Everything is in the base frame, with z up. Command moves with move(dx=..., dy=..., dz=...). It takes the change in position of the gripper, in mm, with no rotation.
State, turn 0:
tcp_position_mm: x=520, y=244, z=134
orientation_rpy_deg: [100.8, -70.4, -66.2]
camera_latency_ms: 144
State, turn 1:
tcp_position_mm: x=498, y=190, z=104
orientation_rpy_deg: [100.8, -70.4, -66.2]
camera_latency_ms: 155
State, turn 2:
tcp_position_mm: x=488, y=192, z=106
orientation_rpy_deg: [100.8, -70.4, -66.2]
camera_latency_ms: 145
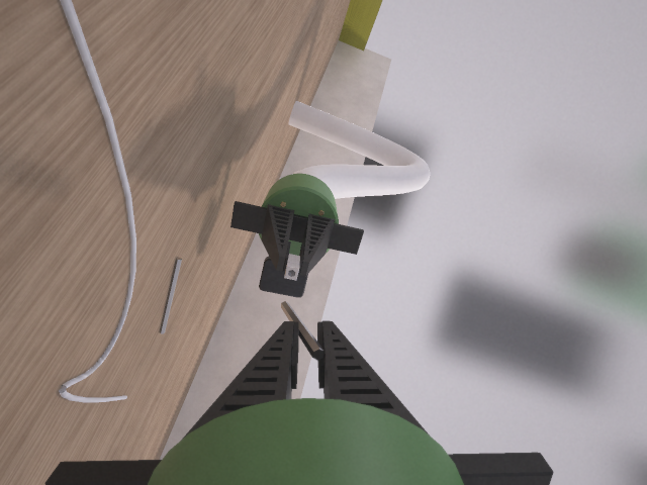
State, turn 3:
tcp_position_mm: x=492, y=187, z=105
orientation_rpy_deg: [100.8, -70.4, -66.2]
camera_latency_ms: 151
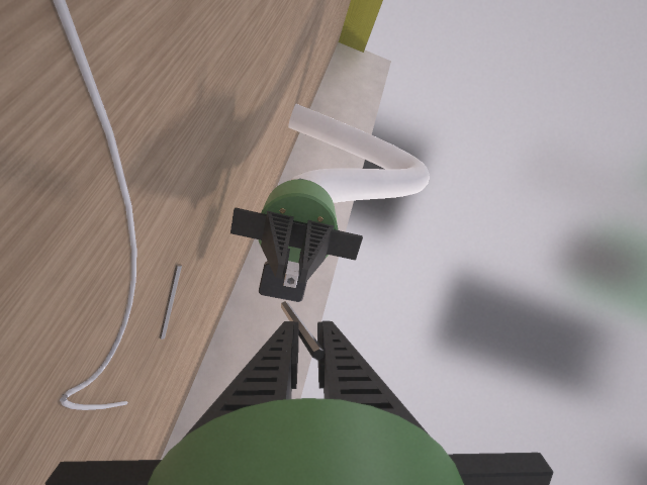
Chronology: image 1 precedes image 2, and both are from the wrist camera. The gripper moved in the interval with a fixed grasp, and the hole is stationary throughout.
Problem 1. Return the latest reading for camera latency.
151 ms
